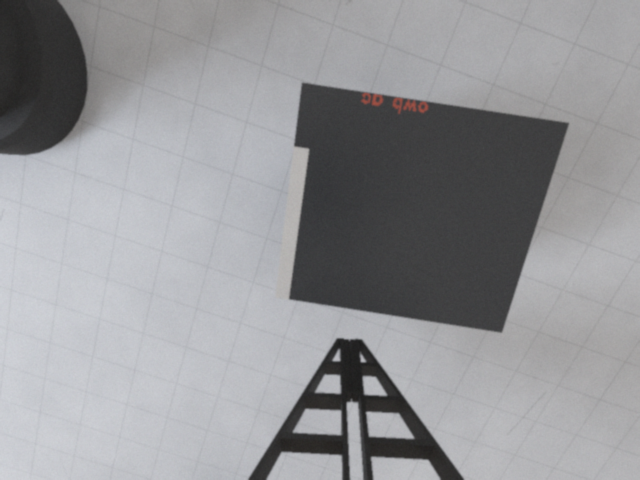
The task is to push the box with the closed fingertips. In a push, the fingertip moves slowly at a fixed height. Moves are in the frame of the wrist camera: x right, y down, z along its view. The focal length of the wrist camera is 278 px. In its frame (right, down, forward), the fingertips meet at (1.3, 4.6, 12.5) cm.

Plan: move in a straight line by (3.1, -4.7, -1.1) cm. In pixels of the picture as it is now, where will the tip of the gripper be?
(428, 236)

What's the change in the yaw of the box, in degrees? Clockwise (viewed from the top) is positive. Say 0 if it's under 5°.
-24

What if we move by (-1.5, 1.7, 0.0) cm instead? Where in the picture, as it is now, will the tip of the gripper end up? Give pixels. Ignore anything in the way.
(315, 380)

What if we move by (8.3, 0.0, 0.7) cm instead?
(524, 337)

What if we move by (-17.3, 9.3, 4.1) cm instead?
(49, 473)

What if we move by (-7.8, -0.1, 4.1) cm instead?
(209, 316)
